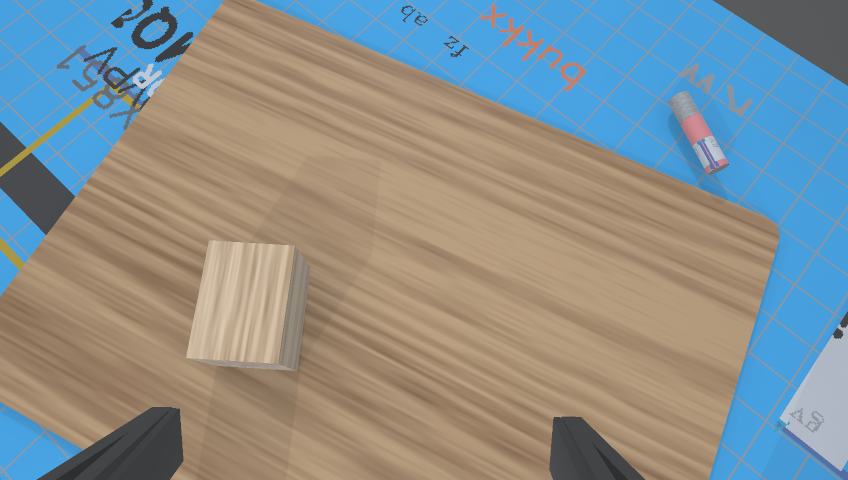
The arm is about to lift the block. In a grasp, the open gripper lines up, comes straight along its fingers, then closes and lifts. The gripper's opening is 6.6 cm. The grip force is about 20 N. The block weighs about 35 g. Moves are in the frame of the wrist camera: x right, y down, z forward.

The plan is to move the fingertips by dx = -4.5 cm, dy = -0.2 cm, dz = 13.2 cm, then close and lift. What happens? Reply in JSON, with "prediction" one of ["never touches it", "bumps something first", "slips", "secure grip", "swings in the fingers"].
{"prediction": "bumps something first"}
